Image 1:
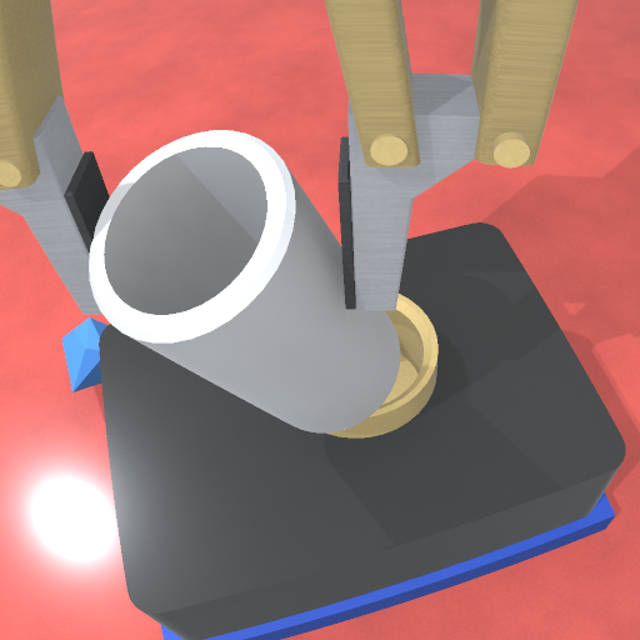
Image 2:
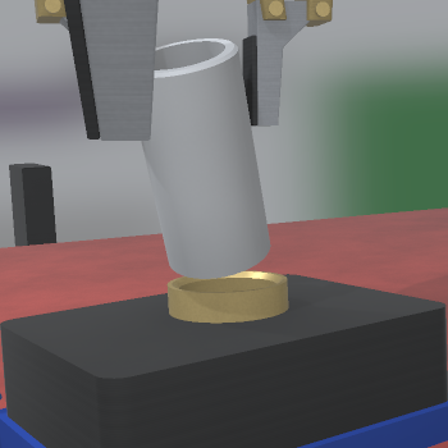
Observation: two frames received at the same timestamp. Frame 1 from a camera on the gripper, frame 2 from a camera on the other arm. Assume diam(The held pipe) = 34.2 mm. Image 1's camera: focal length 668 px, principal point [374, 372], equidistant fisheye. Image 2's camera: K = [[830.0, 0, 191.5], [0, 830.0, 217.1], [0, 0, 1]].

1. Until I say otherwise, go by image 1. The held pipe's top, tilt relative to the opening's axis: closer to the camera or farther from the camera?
Closer
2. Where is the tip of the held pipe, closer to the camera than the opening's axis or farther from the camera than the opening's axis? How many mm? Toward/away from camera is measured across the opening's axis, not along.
11.4 mm closer
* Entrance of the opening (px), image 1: [356, 347]
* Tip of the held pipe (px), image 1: [327, 359]
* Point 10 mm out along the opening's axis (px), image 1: [353, 323]
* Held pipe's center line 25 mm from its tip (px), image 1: [287, 323]
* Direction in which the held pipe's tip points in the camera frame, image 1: [0.25, 0.26, 0.93]
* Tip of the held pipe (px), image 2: [219, 251]
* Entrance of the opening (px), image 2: [227, 281]
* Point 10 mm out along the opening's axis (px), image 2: [225, 252]
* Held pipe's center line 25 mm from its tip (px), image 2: [205, 183]
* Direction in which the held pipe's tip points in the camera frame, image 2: [0.18, 0.88, 0.43]
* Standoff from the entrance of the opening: 12.5 mm
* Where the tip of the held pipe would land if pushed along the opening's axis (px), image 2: [221, 288]
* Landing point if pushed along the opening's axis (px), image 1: [332, 388]
